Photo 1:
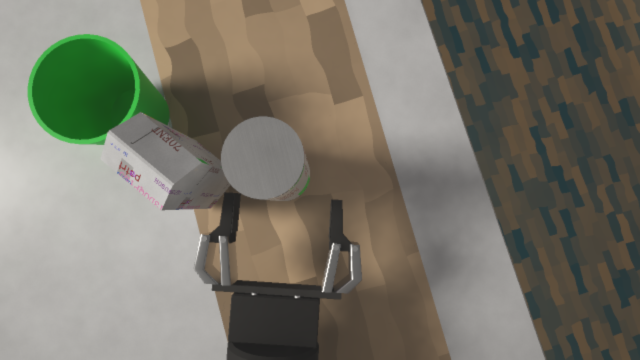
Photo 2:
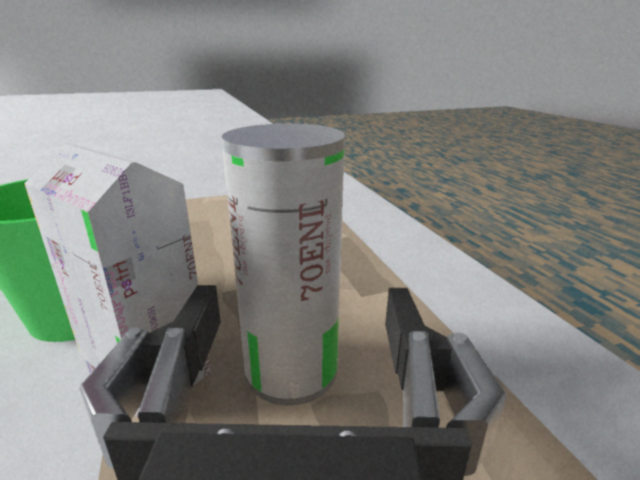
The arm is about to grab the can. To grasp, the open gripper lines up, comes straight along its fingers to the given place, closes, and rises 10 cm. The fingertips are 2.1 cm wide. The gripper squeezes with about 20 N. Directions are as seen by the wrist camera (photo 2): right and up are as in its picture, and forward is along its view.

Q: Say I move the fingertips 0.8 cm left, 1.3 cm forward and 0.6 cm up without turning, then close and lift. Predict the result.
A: It's held firmly, and lifts cleanly.

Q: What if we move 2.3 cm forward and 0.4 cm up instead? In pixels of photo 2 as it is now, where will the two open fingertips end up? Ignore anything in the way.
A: (229, 289) and (379, 291)

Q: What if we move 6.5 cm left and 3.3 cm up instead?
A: (79, 233) and (246, 235)
